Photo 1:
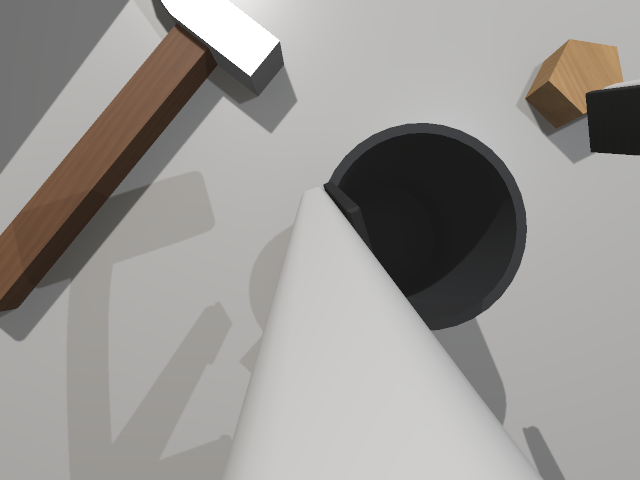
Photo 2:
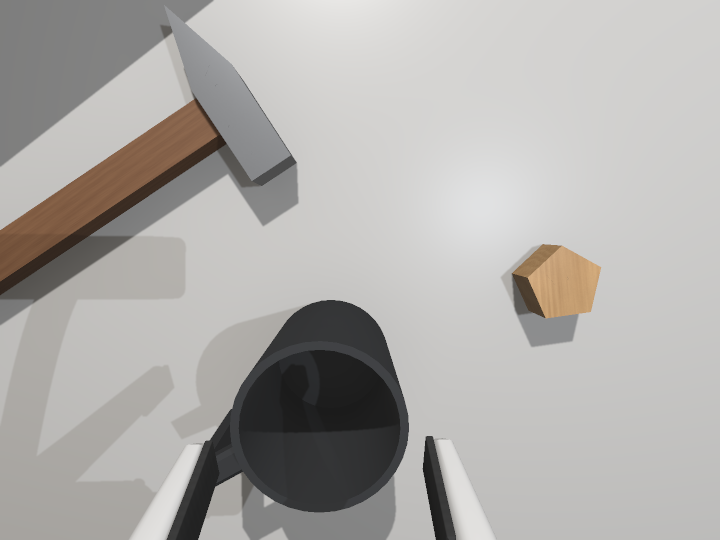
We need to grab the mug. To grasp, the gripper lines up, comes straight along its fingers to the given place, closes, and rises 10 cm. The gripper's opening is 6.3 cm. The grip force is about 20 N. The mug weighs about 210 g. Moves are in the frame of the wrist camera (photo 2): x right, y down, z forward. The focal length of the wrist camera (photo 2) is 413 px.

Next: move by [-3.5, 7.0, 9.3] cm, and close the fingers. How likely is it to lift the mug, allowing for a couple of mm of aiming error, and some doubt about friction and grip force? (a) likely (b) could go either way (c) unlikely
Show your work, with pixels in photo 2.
Open fingertips: [210, 509] and [330, 507]
Their height above the table: 4.7 cm
Way in: clear.
Between the pads: nothing. They close 2.7 cm to the side of it.
Answer: c

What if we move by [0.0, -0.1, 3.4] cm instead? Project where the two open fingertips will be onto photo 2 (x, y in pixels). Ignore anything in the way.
[247, 414] and [410, 411]
